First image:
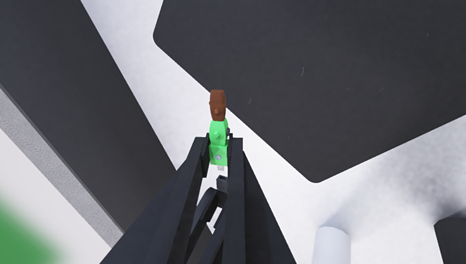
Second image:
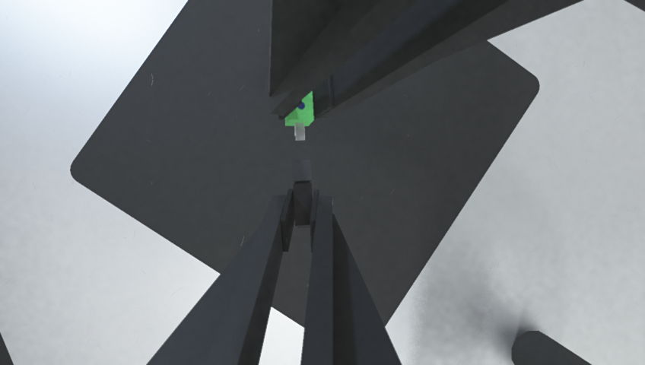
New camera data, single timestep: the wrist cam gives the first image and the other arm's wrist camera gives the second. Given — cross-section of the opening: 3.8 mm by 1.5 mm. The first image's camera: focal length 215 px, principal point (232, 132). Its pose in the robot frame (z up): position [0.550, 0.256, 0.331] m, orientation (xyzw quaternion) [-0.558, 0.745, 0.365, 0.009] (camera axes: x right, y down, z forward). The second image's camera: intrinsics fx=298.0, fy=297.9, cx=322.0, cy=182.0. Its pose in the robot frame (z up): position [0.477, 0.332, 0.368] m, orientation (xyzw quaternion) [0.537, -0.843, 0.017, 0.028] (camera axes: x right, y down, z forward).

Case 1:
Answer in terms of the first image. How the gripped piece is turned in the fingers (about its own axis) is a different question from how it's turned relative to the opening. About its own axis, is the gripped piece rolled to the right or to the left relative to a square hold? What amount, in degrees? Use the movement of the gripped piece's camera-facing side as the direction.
Can't tell exactly from this view: somewhere between 45° left and 3° right. A closer look or another angle would help.
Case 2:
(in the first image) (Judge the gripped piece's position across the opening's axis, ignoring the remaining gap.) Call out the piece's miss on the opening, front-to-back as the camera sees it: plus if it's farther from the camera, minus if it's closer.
-1.7 mm
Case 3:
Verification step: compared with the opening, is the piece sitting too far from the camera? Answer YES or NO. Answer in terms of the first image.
NO
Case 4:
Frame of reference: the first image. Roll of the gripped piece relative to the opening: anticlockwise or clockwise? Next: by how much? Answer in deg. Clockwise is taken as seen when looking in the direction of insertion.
Can't tell exactly from this view: probably between 5° clockwise and 43° anticlockwise. I'd look again from closer, or from another side.
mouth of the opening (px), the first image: (223, 177)
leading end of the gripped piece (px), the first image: (220, 169)
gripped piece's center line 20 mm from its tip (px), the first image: (219, 138)
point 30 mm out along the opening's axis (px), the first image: (221, 131)
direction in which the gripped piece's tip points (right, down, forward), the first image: [0.01, 0.86, 0.51]
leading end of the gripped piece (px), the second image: (300, 140)
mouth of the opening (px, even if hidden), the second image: (301, 161)
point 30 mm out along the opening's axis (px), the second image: (296, 81)
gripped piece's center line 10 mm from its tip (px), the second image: (298, 113)
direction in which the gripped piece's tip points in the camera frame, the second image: [0.06, 1.00, -0.08]
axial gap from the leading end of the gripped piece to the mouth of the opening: 7.3 mm
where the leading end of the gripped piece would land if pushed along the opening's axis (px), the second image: (301, 160)
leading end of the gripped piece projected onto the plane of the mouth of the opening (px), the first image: (221, 180)
